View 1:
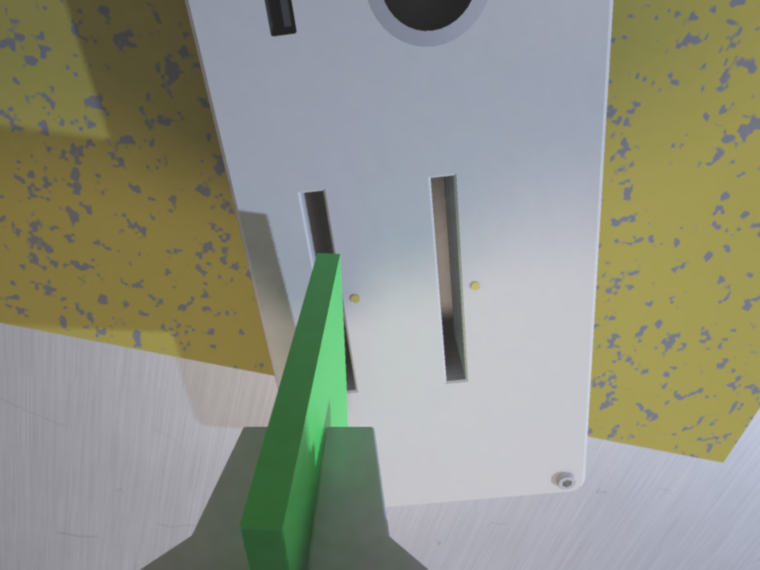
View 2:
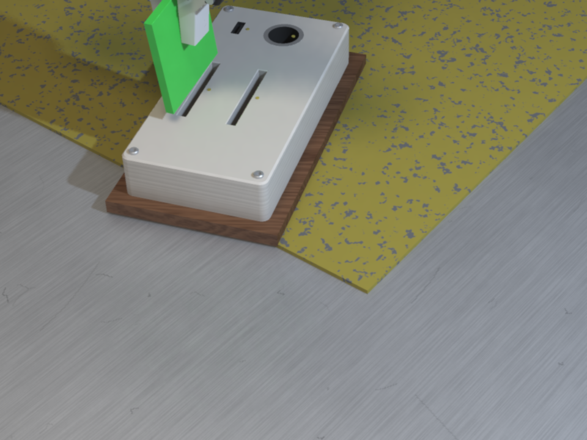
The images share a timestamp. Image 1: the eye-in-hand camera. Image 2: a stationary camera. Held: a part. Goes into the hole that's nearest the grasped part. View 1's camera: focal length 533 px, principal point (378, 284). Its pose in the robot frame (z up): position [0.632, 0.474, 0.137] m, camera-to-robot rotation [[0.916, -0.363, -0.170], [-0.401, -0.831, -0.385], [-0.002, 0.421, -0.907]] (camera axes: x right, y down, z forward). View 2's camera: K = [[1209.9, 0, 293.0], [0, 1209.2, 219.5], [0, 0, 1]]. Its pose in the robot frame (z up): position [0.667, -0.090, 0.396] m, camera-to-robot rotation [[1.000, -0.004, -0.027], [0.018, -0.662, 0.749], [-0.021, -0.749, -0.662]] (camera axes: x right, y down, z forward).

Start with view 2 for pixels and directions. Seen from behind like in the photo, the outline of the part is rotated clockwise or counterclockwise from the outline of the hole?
clockwise
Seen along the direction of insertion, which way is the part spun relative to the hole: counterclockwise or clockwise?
It's spun clockwise.
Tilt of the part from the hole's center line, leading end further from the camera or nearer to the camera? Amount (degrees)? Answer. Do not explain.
further, 5.1°
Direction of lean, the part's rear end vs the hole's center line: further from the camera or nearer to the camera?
nearer
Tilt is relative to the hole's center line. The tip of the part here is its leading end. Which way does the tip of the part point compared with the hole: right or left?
Right
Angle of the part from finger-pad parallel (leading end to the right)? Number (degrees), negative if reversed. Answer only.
2.4
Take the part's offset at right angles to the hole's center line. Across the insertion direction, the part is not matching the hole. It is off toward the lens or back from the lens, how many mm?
Toward the lens, 7.7 mm.
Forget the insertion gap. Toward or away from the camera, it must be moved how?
Away from the camera
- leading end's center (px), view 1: (334, 354)
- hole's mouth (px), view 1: (330, 300)
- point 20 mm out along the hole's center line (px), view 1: (321, 348)
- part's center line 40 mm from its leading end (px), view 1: (305, 525)
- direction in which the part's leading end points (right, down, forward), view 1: [0.04, -0.53, 0.85]
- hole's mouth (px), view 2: (199, 88)
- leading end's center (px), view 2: (192, 82)
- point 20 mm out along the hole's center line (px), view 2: (196, 56)
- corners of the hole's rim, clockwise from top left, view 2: (211, 61), (219, 62), (185, 116), (177, 114)
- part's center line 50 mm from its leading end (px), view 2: (175, 3)
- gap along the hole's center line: 9.3 mm
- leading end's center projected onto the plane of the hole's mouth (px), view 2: (194, 97)
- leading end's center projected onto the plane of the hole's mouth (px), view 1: (337, 332)
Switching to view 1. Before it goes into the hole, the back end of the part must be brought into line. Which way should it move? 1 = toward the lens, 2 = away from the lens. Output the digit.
1
